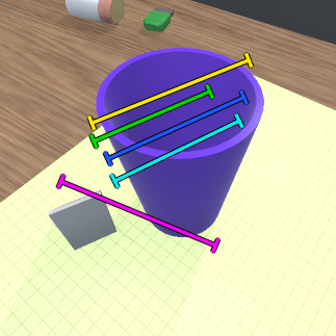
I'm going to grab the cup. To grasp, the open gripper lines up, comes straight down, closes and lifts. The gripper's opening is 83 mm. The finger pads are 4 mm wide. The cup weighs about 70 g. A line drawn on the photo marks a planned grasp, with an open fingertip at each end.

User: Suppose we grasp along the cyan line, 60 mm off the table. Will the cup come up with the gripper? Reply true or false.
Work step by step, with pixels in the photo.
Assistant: Open fingertips: (114, 181) and (239, 120)
Way in: clear.
The fingers overlap it by 39 mm from their tips.
Width at the pads: 74 mm
Once gripped, the pads press on it about 5° from head-on.
Weight: about 70 g
Center of mass: (182, 161), 2 mm horizontally from the middle of where it's gripped
The pads can hold that.
Answer: true
